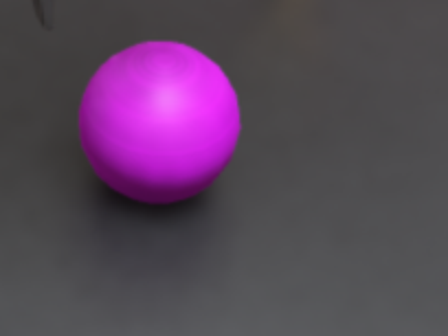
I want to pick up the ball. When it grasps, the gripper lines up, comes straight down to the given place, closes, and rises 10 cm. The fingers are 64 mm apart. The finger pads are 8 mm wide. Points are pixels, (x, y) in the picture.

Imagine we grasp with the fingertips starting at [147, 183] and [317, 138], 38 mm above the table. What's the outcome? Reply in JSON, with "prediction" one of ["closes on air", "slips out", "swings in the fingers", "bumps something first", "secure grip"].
{"prediction": "closes on air"}
